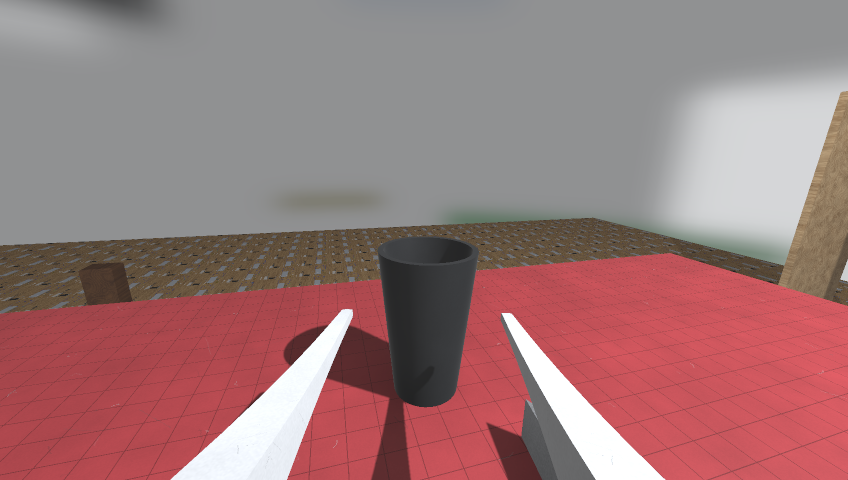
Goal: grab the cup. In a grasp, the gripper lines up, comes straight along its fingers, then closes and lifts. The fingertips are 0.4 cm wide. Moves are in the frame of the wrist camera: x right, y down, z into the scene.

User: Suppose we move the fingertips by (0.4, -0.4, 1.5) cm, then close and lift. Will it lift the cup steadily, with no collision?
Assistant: No.

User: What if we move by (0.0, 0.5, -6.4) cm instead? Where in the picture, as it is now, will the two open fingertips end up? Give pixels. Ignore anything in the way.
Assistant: (307, 373) and (550, 379)

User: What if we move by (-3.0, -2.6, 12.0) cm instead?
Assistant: (348, 251) and (434, 253)

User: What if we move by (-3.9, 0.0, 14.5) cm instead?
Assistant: (345, 278) and (423, 280)

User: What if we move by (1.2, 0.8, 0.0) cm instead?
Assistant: (376, 327) and (524, 330)
